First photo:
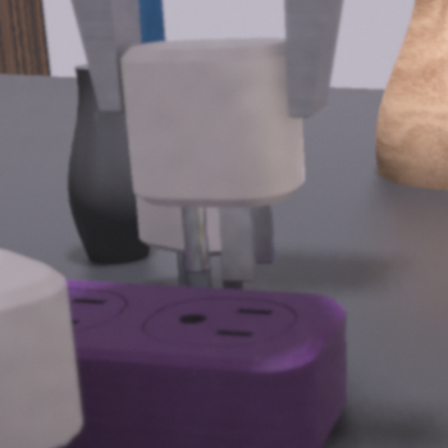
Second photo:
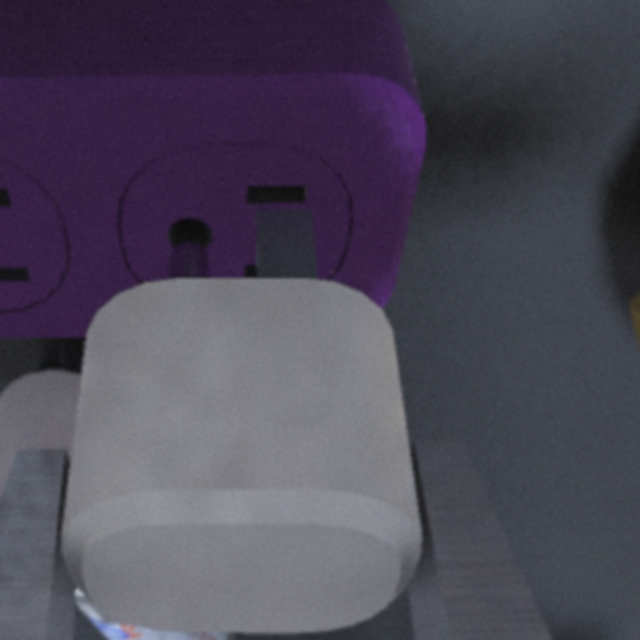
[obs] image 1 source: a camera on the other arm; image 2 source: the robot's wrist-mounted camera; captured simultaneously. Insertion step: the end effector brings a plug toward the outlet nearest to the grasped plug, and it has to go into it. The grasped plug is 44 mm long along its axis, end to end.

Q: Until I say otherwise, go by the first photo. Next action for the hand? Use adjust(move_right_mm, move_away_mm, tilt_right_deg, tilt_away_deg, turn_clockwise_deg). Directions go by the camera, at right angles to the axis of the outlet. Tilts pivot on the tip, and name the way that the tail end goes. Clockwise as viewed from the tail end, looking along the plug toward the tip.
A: adjust(-1.8, -4.2, 1, -1, 0)
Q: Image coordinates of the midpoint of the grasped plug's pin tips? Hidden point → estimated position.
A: (225, 271)
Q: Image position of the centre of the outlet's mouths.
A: (220, 320)
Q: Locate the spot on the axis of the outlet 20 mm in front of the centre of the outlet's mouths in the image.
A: (213, 223)
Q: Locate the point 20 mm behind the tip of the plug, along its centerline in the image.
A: (218, 172)
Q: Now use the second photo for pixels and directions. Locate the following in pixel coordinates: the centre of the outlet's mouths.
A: (234, 235)
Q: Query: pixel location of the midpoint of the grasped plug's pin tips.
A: (238, 255)
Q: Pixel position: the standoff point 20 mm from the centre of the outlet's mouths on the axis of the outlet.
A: (238, 350)
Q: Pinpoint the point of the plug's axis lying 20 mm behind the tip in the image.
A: (239, 382)
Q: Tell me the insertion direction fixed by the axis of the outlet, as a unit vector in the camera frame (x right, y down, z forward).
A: [-0.01, -0.83, 0.56]
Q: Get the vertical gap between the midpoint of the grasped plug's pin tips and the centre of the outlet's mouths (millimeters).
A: 9.0 mm
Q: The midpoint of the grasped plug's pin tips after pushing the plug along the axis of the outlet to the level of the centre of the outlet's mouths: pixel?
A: (236, 206)
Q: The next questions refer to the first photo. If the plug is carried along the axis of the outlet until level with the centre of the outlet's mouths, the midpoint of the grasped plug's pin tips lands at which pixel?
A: (228, 313)
